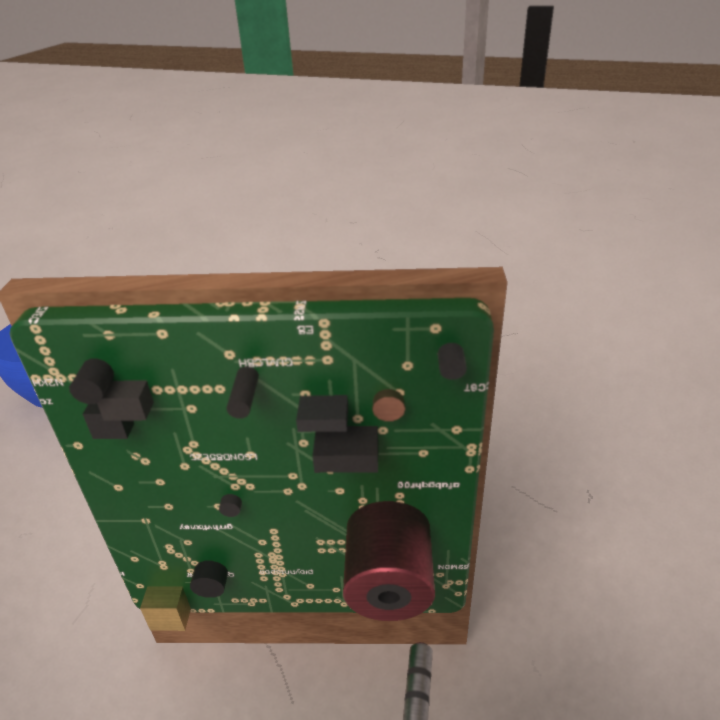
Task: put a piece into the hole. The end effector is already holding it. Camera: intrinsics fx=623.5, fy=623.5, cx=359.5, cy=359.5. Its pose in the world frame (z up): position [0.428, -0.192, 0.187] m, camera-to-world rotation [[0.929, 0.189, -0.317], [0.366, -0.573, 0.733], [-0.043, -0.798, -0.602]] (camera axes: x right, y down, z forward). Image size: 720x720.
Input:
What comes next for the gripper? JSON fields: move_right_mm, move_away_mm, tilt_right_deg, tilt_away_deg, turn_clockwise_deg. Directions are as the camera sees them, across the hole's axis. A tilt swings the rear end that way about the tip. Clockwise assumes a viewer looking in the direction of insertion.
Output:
{"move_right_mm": -5.1, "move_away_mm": 8.1, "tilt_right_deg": 7, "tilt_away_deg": 3, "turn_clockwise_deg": 0}

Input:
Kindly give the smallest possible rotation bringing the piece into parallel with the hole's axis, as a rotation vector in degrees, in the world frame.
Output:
[3, 1, 7]

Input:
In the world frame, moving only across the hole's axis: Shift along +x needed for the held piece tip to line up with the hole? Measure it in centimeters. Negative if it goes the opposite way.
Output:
-0.47

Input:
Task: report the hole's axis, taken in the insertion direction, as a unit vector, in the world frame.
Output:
[-0.34, 0.94, 0.00]
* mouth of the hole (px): (388, 597)
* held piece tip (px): (421, 646)
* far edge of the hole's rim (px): (389, 603)
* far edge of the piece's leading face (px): (421, 651)
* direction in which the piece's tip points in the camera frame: [0.16, -0.56, 0.81]
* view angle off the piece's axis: 58.7°
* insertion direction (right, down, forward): [0.03, -0.60, 0.80]
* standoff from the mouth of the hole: 1.35 cm
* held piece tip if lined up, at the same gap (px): (389, 673)
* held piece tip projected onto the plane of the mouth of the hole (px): (417, 569)
